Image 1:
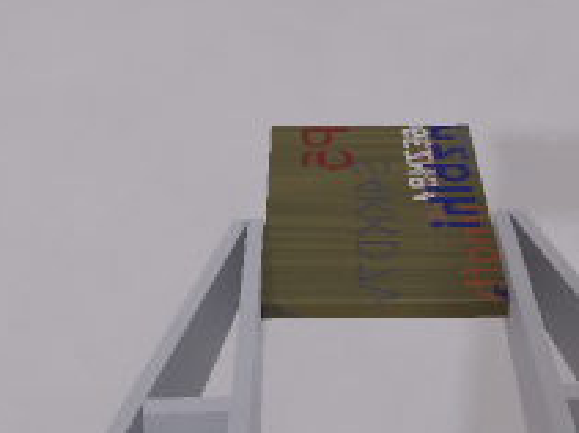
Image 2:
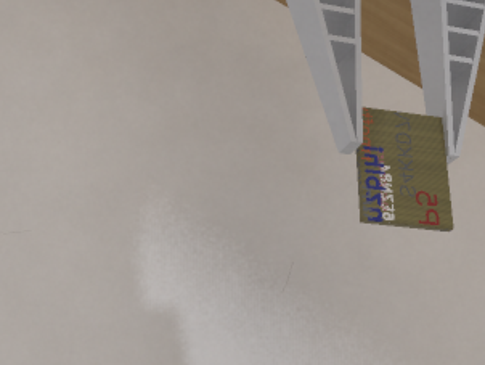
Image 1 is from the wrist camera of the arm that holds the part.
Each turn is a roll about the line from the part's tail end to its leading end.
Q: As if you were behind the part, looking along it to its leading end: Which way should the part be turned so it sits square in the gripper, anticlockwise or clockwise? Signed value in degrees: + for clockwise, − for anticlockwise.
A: -2
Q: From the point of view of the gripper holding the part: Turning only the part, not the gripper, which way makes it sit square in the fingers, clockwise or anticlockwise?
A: Anticlockwise
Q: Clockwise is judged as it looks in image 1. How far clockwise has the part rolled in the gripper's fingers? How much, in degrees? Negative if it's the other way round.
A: +2
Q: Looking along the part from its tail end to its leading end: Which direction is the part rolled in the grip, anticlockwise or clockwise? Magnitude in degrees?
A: 2° clockwise
